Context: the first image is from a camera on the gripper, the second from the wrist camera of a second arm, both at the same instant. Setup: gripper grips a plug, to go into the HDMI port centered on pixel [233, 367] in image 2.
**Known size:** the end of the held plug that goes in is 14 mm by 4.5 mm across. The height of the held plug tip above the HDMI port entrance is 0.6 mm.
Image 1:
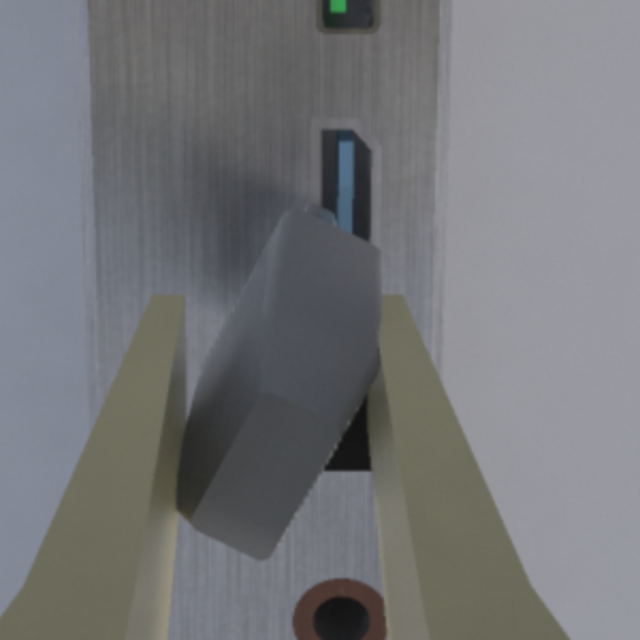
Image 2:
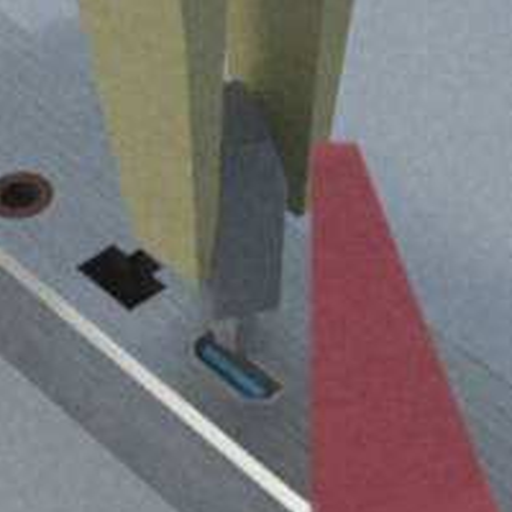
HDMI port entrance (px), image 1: (345, 199)
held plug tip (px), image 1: (297, 269)
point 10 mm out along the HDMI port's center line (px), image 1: (350, 241)
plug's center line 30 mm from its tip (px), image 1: (271, 437)
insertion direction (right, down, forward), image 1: [0.00, -0.23, 0.97]
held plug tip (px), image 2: (223, 318)
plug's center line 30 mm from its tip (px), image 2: (230, 146)
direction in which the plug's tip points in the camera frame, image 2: [-0.06, 0.81, 0.59]
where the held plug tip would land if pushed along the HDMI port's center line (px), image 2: (223, 321)
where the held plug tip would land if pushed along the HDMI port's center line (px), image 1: (297, 266)
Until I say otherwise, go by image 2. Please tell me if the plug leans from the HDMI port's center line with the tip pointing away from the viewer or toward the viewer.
toward
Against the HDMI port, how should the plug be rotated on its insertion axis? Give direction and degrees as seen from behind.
Anticlockwise 26°
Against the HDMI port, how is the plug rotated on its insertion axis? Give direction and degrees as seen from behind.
Clockwise 26°
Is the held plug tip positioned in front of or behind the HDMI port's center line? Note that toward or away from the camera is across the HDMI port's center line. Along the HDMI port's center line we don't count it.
behind
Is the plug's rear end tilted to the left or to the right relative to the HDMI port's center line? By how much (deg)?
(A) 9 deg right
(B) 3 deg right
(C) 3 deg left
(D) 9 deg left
B
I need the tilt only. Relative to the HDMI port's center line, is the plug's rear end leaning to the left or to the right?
right
